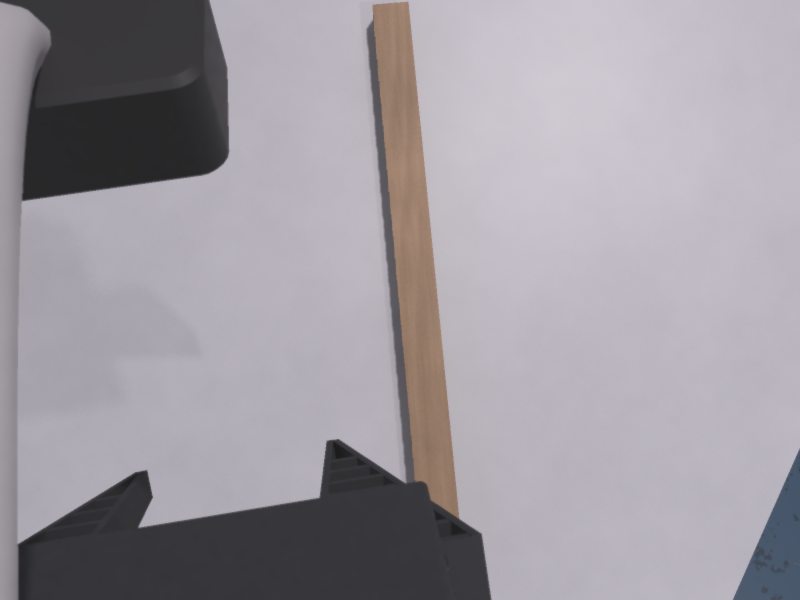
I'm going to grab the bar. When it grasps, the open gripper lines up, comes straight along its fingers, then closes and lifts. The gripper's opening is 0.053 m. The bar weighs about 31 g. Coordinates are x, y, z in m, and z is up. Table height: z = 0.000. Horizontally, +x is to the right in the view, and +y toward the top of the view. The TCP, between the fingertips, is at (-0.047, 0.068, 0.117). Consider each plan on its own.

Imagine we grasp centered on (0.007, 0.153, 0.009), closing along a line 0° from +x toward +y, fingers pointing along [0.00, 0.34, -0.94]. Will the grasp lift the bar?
Yes.

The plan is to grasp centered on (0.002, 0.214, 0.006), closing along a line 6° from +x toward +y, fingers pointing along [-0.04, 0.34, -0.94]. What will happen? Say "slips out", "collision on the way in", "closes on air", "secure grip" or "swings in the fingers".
secure grip

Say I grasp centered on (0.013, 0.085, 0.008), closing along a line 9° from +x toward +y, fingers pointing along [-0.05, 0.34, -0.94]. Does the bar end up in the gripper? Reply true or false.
true
